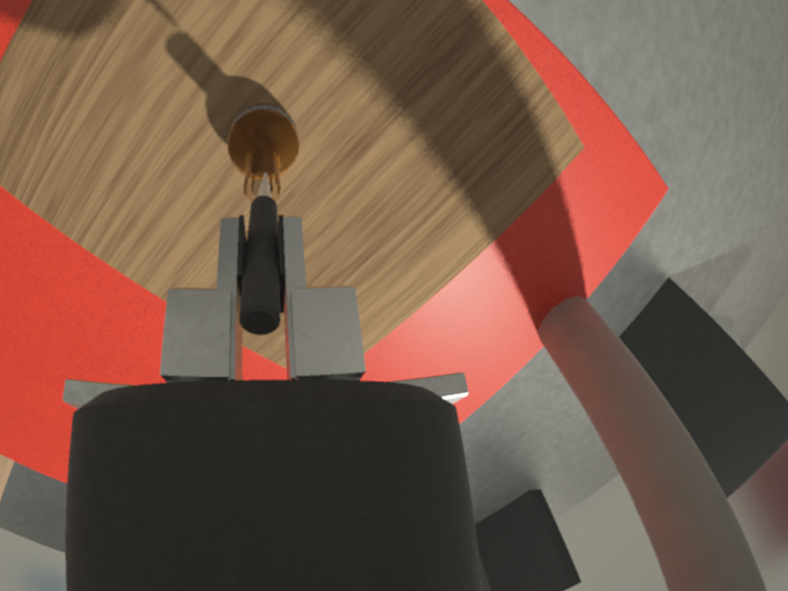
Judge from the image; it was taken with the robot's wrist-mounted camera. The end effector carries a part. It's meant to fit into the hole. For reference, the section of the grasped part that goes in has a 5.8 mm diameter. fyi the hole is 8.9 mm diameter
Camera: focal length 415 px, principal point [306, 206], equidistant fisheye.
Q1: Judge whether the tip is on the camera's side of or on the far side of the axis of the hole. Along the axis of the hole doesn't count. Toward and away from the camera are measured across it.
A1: camera's side

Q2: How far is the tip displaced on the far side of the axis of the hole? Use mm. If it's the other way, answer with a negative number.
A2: -7

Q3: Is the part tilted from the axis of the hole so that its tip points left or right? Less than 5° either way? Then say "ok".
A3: ok

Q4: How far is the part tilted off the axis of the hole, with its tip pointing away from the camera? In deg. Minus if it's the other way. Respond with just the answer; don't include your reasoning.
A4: 1

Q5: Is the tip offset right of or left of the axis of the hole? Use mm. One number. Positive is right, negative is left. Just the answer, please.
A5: 1

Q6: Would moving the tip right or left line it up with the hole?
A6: left
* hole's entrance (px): [261, 188]
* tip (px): [265, 174]
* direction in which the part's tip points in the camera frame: [-0.07, -0.43, 0.90]
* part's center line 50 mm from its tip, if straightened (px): [264, 239]
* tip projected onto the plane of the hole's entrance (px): [265, 172]
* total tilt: 1°
